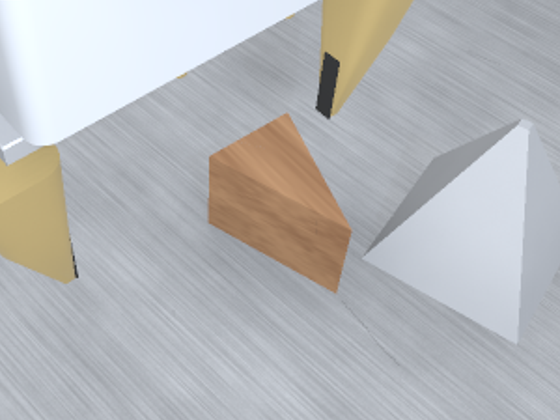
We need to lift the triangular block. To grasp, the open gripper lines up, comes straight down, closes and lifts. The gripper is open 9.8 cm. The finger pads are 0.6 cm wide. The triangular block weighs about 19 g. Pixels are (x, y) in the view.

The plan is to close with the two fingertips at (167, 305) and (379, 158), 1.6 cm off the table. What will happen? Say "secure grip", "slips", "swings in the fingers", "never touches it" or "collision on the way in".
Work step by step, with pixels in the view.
Way in: clear.
The fingers overlap it by 2.1 cm from their tips.
Width at the pads: 1.8 cm
Once gripped, the pads press on it about 20° from head-on.
Weight: about 19 g
Center of mass: (277, 198), 0.8 cm horizontally from the middle of where it's gripped
The pads can hold that.
Answer: secure grip
